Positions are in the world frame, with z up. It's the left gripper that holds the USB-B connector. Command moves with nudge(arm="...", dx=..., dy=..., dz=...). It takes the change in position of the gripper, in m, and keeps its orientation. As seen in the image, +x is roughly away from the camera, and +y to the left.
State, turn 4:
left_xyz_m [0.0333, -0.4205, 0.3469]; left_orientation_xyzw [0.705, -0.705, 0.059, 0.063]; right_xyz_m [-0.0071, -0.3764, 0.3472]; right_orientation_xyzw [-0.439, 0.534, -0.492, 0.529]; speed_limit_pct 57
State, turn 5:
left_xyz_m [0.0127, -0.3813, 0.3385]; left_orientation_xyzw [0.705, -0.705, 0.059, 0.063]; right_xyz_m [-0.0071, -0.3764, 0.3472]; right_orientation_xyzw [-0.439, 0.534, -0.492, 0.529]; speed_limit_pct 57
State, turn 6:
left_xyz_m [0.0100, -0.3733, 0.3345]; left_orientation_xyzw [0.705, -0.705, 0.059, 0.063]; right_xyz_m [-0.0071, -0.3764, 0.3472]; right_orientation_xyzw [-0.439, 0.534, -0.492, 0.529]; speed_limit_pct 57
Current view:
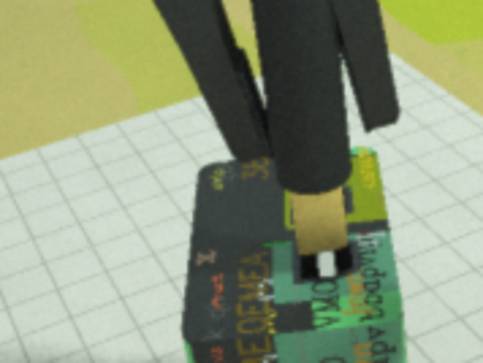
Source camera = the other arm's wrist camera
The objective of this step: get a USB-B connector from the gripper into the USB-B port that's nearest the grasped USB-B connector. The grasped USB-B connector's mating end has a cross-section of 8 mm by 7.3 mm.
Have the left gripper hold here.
nudge(arm="left", dx=0.0000, dy=0.0000, dz=0.0000)
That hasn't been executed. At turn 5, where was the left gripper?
[0.0127, -0.3813, 0.3385]
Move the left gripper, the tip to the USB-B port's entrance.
nudge(arm="left", dx=0.0000, dy=-0.0001, dz=-0.0040)
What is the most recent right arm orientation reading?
[-0.439, 0.534, -0.492, 0.529]
